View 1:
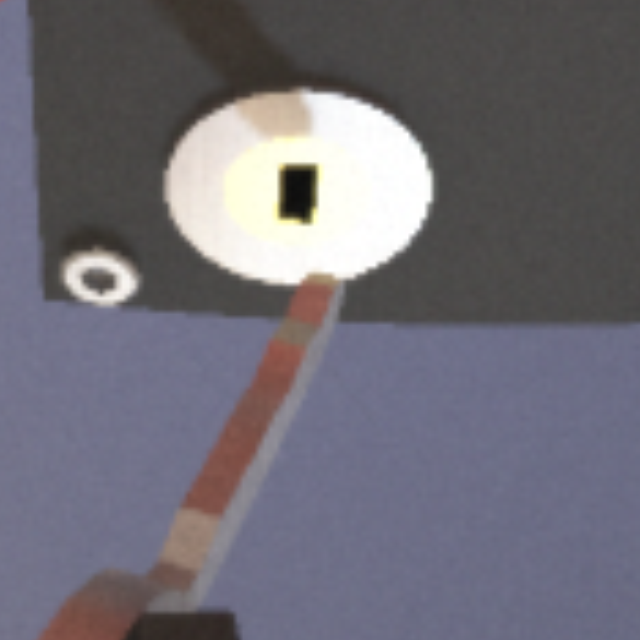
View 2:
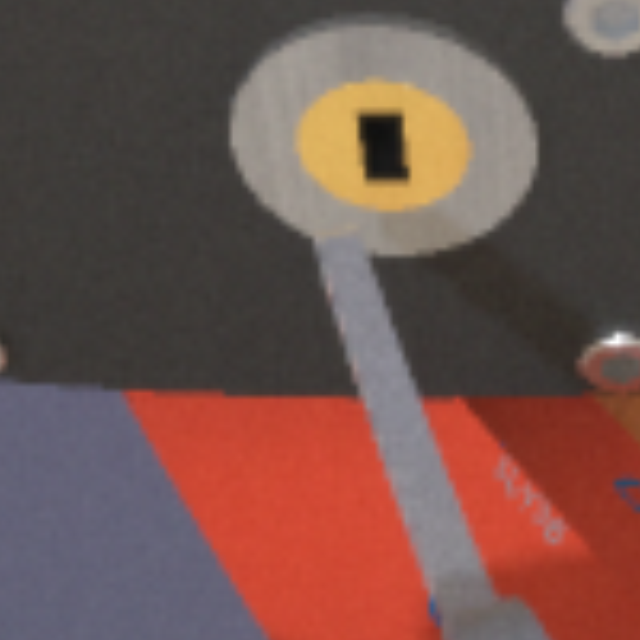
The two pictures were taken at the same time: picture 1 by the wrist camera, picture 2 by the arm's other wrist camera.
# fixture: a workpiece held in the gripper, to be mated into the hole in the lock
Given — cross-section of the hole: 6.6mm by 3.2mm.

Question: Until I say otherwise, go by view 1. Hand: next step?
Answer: Swing the workpiece's back end 17° right, pivoting on its tip. Move the workpiece 2.6 mm left and 0.5 mm to the near side. Then push it straight in.
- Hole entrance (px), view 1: [297, 193]
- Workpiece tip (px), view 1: [327, 281]
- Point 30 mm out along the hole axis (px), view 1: [283, 483]
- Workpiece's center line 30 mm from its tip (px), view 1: [176, 581]
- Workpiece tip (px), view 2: [334, 238]
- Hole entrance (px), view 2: [383, 147]
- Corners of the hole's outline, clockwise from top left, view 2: [355, 111], [401, 111], [409, 182], [365, 182]
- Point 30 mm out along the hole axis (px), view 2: [355, 481]
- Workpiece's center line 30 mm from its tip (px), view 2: [464, 604]
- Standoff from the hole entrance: 9.8 mm
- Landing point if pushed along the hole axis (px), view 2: [346, 143]
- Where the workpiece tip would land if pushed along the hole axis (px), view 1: [329, 198]

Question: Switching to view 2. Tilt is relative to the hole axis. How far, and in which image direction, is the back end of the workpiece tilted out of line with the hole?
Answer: 17° to the right

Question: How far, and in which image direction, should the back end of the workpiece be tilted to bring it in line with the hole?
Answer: 17° to the left
